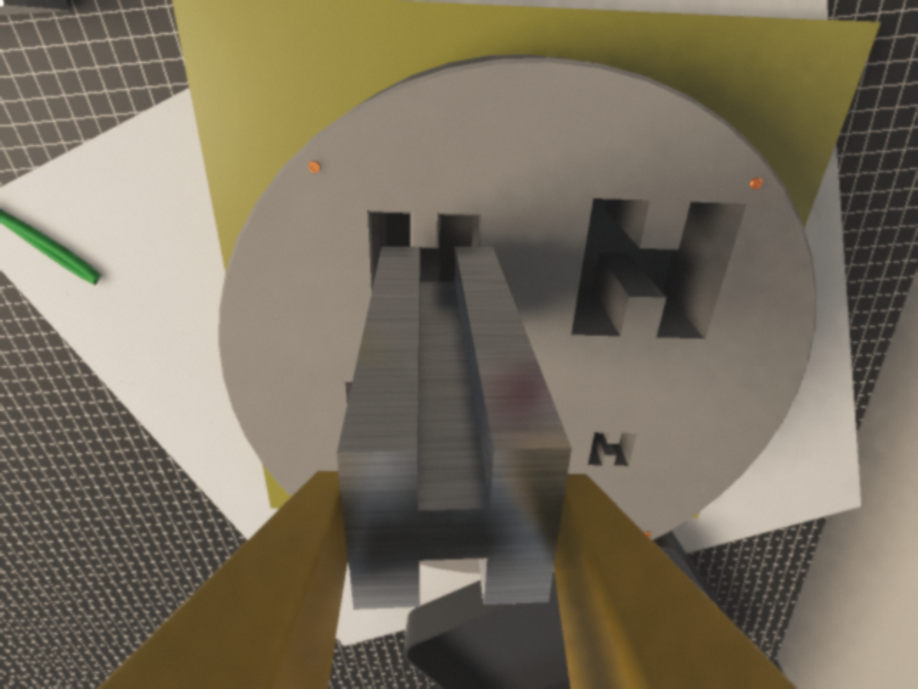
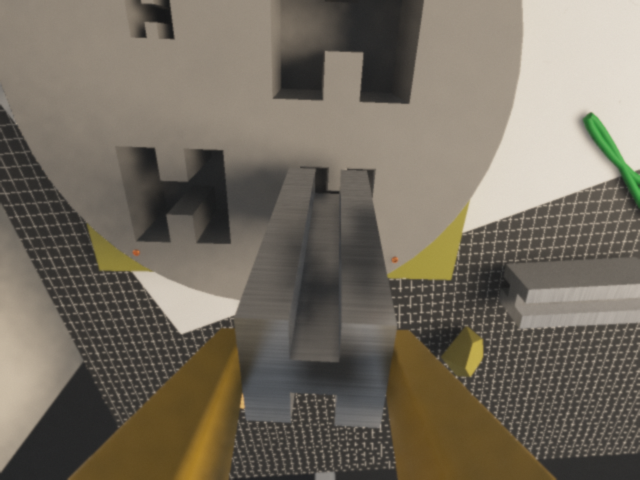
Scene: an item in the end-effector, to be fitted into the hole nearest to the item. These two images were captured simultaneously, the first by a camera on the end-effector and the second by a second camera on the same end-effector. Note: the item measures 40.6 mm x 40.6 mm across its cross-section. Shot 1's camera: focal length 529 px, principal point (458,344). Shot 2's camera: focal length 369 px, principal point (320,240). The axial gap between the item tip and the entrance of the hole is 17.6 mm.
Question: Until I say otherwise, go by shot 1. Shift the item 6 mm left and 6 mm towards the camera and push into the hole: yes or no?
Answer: No. Tilt the item's rear end 3° left and 2° away from the camera, pivoting on its tip. Then make that move, and guide it straight in.
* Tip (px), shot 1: (437,298)
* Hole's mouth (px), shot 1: (424,266)
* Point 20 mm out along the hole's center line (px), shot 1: (422,285)
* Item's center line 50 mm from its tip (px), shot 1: (441,362)
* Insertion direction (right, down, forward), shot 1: [-0.01, -0.49, 0.87]
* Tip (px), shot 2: (326,204)
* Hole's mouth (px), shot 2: (335,203)
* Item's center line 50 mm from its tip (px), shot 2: (323,252)
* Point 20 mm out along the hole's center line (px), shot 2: (336,217)
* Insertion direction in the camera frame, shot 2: [-0.01, -0.46, 0.89]
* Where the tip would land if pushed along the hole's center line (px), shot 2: (325,193)
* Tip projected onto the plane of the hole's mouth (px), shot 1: (438,280)
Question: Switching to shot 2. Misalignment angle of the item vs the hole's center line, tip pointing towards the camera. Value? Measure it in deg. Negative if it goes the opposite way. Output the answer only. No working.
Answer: 2
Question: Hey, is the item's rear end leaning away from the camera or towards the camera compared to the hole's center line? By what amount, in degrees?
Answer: Away, 2°
